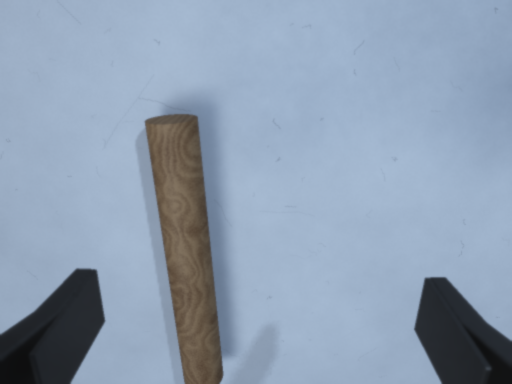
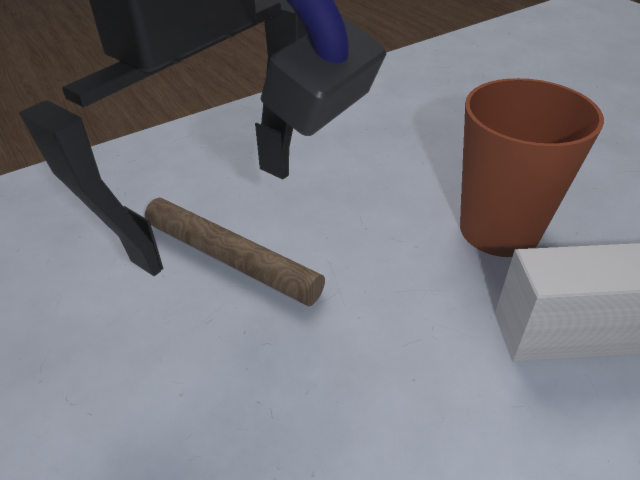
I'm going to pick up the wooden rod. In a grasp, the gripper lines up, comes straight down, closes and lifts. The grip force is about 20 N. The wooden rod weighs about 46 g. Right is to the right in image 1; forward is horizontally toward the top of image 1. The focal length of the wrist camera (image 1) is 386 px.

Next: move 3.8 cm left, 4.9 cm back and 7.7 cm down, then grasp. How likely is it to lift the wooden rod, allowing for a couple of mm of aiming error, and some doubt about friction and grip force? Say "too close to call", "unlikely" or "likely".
too close to call
